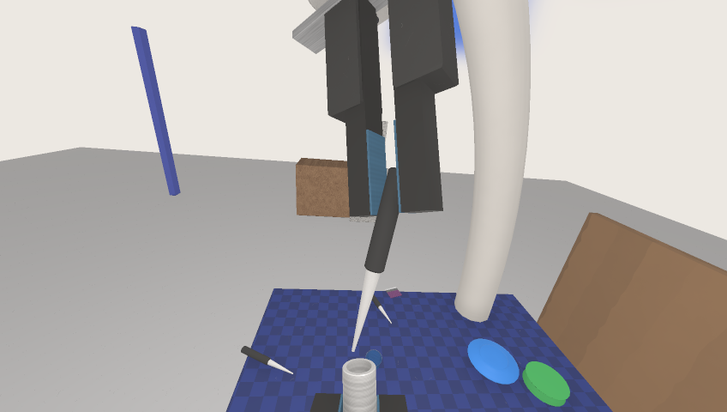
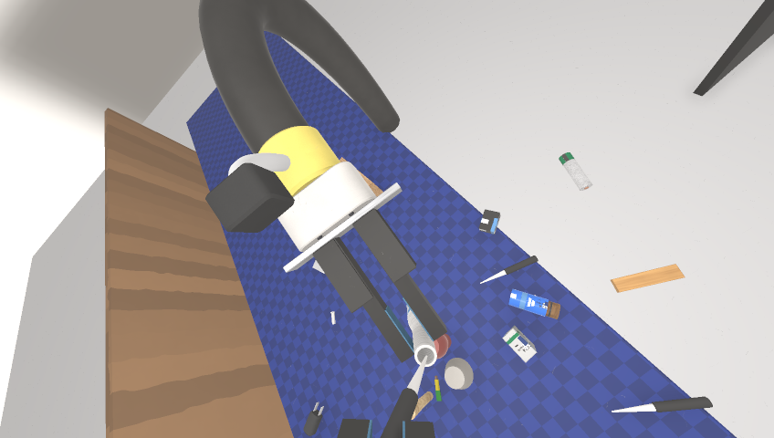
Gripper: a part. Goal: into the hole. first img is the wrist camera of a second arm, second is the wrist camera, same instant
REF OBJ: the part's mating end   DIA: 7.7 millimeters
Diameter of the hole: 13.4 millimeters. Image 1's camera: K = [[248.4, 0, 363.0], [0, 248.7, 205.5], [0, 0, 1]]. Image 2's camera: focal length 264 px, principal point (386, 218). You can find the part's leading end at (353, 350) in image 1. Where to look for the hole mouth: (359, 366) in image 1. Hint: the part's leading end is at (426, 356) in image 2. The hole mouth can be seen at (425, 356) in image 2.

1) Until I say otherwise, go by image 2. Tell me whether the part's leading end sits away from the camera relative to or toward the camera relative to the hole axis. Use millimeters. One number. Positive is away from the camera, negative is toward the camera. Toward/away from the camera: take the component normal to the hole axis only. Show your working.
Image 2: tip at (426, 356), hole at (425, 356)
Image 1: tip at (353, 350), hole at (359, 366)
Let g be the gap along the axis, d the offset away from image 2's camera, and s the offset to the right in image 2
s ≈ 0.6 mm
In image 2 it looks 0.1 mm out along the axis: 0.48 g + 0.88 d = 0.1
In image 1 it looks 6.7 mm out along the axis: 0.9 g + 0.38 d + 0.22 s = 6.7
Solving: g = 9.4 mm, d = -5.0 mm
=> -5.0
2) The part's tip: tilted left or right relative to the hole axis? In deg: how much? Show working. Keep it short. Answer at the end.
Tip at (426, 356)
50 mm back along its center line: (407, 402)
If it were straight, that would be at (435, 404)
The difference has a component of 27.5 px left
At about 1.77 px/mm, that's 27.5 / 1.77 = 15.5 mm
Its tail end leans asin(15.5 / 50) = 18° that way, so its tip points right
=> Right, 18 degrees
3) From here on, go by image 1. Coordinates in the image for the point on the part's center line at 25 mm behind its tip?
(364, 305)
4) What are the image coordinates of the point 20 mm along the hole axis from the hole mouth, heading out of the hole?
(358, 326)
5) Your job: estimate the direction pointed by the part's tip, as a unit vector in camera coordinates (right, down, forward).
[-0.24, 0.97, 0.06]
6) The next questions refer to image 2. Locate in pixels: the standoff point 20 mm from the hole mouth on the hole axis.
(428, 371)
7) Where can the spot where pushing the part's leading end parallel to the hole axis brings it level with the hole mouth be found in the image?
(425, 349)
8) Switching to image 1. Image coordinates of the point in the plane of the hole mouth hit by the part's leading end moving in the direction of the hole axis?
(353, 370)
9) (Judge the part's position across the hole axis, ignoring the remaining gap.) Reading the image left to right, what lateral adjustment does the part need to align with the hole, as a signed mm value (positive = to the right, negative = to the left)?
+3.0 mm
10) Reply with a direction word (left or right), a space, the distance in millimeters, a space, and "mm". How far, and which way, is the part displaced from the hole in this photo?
left 3.0 mm
